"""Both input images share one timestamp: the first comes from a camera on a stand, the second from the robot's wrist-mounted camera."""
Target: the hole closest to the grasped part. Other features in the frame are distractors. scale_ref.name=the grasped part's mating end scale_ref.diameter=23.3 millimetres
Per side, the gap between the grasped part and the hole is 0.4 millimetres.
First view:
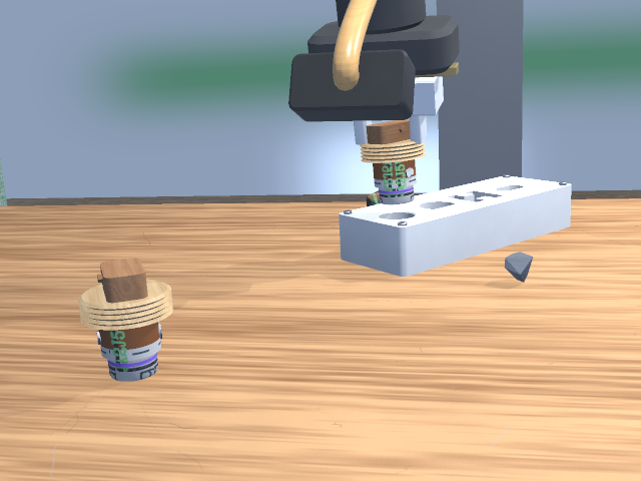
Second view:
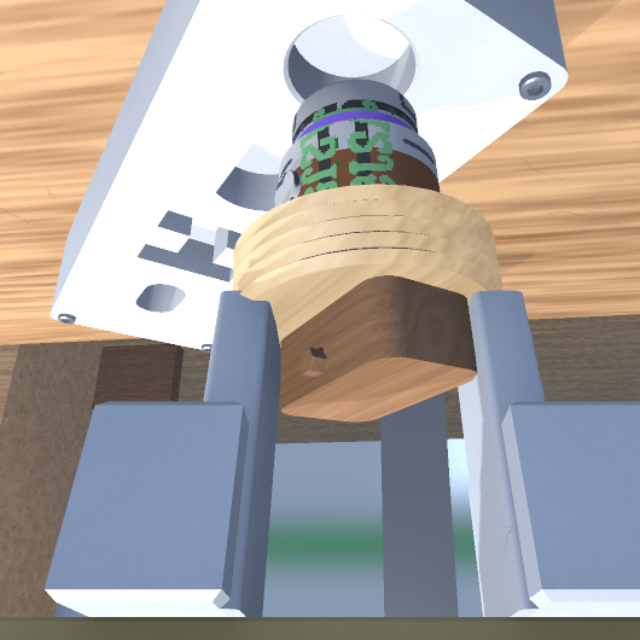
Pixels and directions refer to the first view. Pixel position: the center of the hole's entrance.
(396, 215)
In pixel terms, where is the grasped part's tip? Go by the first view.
(396, 201)
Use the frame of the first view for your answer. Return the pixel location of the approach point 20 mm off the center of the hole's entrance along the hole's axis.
(395, 185)
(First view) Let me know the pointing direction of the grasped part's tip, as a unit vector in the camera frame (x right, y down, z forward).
[0.10, 0.97, 0.23]
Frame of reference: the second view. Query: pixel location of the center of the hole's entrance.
(351, 73)
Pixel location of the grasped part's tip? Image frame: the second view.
(354, 124)
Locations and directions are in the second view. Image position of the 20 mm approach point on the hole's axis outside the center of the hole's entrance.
(351, 160)
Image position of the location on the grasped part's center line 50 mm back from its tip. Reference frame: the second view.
(372, 378)
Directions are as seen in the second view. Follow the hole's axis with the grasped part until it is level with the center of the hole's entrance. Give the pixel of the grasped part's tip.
(354, 89)
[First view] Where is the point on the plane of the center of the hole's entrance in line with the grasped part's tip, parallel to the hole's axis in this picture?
(397, 213)
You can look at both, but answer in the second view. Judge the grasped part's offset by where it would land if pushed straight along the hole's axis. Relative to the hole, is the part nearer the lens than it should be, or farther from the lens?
Farther
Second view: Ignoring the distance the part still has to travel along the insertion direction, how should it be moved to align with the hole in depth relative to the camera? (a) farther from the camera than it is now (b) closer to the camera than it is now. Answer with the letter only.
b
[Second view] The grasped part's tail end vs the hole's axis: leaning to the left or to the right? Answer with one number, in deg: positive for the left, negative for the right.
-3
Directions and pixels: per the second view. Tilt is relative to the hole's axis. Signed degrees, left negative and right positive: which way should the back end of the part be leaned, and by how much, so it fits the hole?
-3°
